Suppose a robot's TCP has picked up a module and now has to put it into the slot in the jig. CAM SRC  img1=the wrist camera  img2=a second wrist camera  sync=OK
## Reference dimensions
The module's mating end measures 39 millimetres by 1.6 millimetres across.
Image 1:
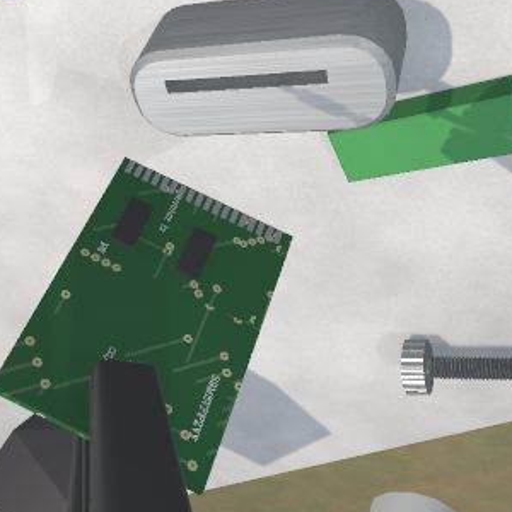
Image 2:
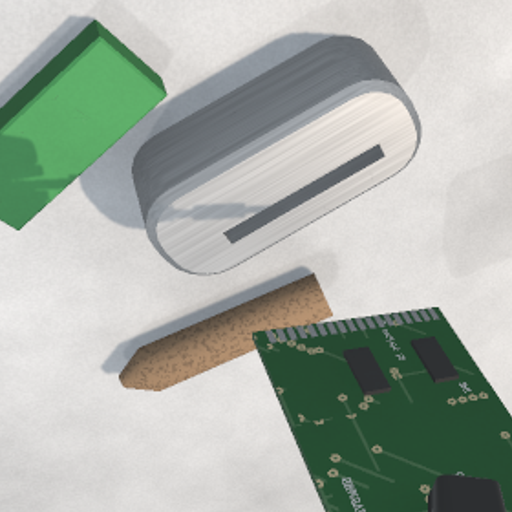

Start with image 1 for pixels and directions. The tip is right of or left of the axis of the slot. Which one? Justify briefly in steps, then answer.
Tip at (207, 198), slot at (242, 82)
Gap along the axis ≈ 43.2 mm
Pushed straight in, it lands at (255, 81)
Its miss has a component of 11.1 px right
Scale that way ≈ 4.07 px/mm
Offset = 11.1 / 4.07 = 2.7 mm
Final answer: Right
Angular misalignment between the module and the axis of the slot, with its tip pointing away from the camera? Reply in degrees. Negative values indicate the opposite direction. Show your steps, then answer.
Tip at (207, 198)
30 mm back along its center line: (158, 304)
If it were straight, that would be at (164, 305)
The difference has a component of 2.5 px farther from the camera
At about 3.13 px/mm, that's 2.5 / 3.13 = 0.8 mm
Its back end leans asin(0.8 / 30) = 2° that way, so its tip points closer to the camera
Final answer: -2
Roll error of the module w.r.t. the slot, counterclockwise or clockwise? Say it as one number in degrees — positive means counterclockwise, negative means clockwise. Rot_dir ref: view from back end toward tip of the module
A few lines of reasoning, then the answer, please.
Across its tip, its midline runs from (125, 158) to (291, 238)
Matched to the slot, that would run from (126, 195) to (298, 201)
So it's rolled about 33° clockwise
Final answer: -33
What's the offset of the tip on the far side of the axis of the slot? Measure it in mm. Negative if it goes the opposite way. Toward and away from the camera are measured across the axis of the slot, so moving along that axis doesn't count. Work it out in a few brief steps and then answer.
Image 1: tip at (207, 198), slot at (242, 82)
Image 2: tip at (349, 321), slot at (304, 194)
Let g be the gap along the axis, d the offset away from image 1's camera, and s the offset to the right in image 1
s ≈ 2.7 mm
In image 1 it looks 24.7 mm out along the axis: 0.6 g + 0.8 d - 0.01 s = 24.7
In image 2 it looks 25.9 mm out along the axis: 0.59 g - 0.74 d - 0.33 s = 25.9
Solving: g = 43.4 mm, d = -1.6 mm
Final answer: -1.6
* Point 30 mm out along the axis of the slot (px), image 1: (210, 159)
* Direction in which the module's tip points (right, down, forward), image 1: [0.38, -0.71, 0.60]
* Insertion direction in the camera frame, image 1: [0.34, -0.71, 0.62]
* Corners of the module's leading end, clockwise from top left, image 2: (252, 331), (437, 306), (436, 312), (252, 337)
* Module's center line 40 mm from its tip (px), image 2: (429, 467)
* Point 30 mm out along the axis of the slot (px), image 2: (343, 272)
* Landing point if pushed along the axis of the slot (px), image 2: (293, 201)
